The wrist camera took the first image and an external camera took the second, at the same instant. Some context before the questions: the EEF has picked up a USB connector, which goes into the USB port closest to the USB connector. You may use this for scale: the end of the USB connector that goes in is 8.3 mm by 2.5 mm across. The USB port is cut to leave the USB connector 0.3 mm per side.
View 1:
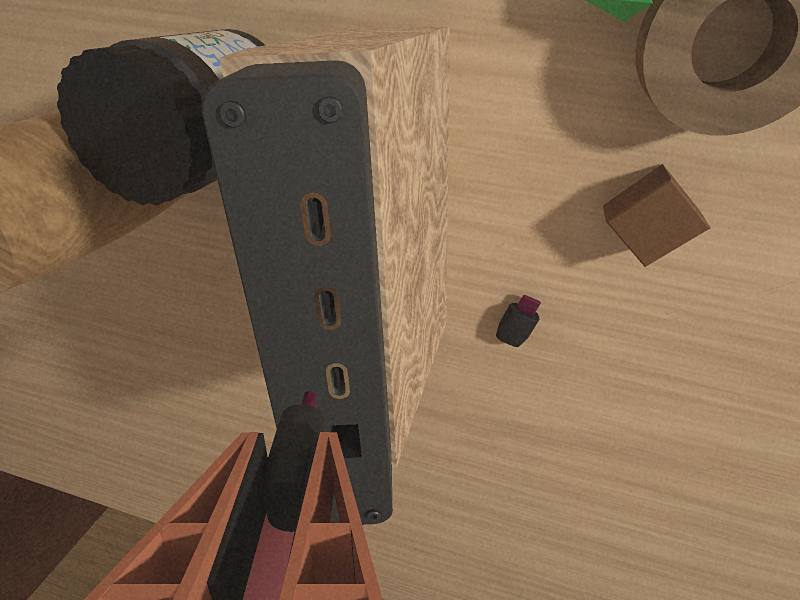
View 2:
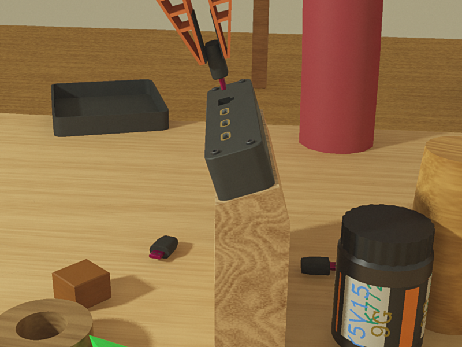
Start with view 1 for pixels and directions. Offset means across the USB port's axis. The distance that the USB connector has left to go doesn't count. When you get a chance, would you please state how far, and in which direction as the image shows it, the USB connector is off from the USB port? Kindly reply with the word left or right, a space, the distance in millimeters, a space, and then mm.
left 5.0 mm
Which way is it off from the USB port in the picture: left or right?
Left
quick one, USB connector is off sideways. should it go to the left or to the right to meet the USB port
to the right
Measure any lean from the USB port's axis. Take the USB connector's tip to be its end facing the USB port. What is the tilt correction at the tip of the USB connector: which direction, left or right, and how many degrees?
Left, 2°
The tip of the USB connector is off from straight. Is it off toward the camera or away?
away
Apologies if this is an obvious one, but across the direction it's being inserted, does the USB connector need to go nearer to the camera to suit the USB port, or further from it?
further
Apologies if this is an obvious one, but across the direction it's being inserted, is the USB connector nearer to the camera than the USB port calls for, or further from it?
nearer
